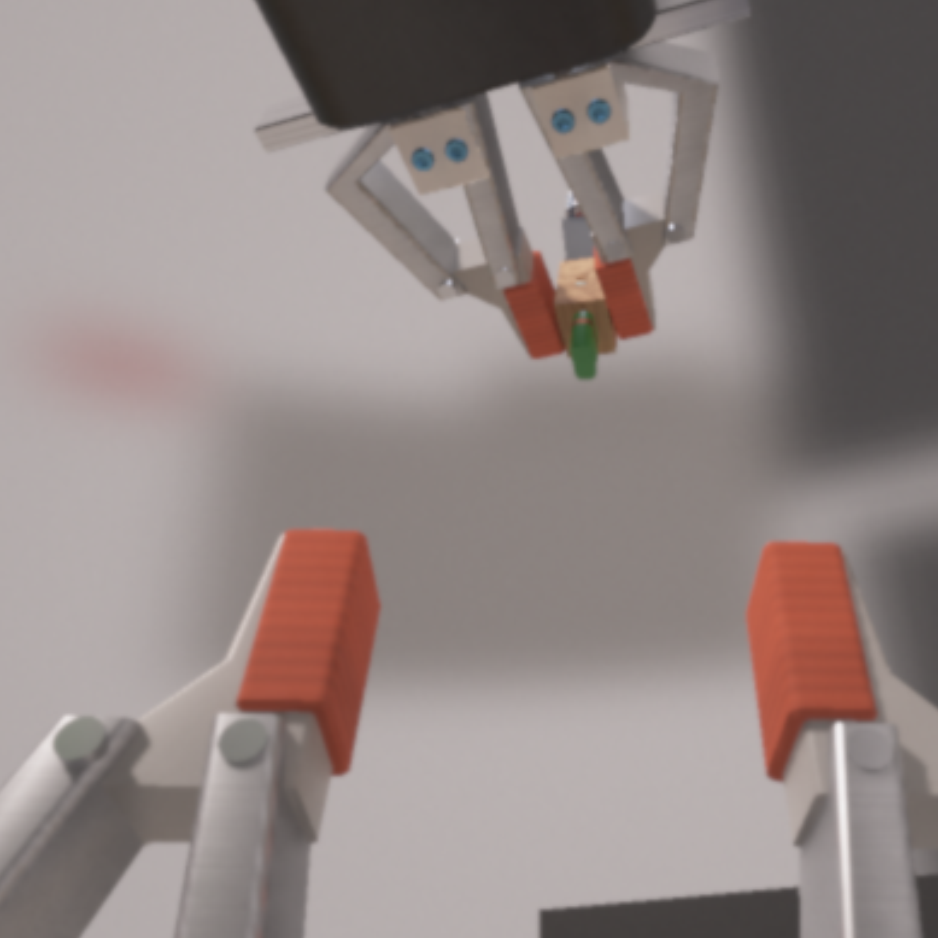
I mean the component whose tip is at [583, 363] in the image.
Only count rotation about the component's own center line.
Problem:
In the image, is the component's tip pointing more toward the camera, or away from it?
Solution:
Toward

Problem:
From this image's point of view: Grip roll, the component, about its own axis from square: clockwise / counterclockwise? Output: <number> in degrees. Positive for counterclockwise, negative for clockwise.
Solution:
-6

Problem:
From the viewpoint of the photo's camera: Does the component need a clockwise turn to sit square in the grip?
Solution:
No
